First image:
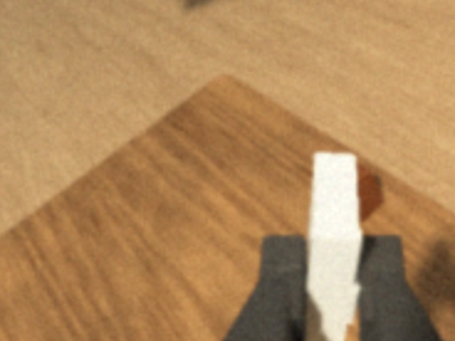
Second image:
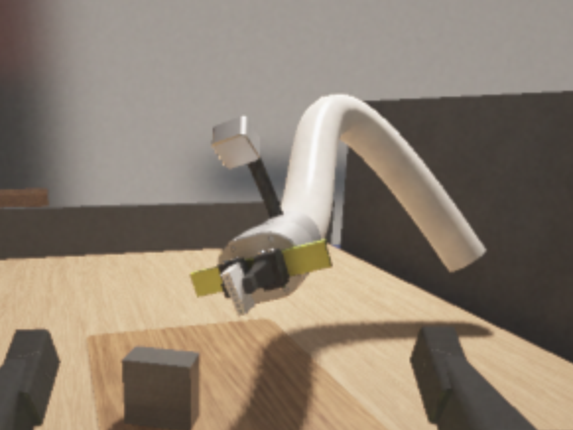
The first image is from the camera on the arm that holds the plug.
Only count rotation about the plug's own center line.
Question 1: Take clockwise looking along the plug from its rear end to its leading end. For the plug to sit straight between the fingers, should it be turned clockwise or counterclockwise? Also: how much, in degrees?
5 deg counterclockwise

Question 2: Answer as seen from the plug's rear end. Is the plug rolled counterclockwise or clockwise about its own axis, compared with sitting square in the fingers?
Clockwise
